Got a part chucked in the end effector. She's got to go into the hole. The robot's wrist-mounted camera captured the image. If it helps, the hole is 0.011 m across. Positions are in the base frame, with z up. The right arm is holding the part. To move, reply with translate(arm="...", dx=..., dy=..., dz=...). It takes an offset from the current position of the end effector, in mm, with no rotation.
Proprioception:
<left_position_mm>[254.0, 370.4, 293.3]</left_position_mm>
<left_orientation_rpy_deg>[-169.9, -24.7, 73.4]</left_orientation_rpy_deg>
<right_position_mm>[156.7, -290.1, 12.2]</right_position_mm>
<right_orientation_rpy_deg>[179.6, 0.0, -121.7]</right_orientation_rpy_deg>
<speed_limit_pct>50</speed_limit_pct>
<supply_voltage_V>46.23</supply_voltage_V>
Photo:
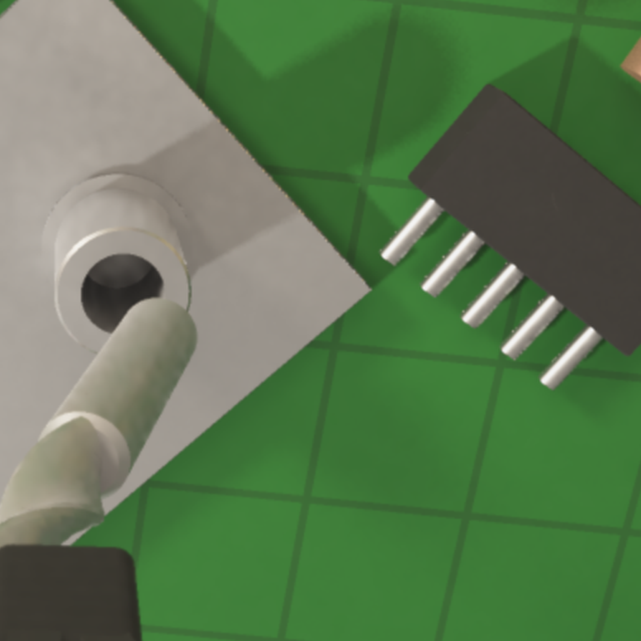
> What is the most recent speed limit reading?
50%

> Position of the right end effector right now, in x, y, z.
[156.7, -290.1, 12.2]
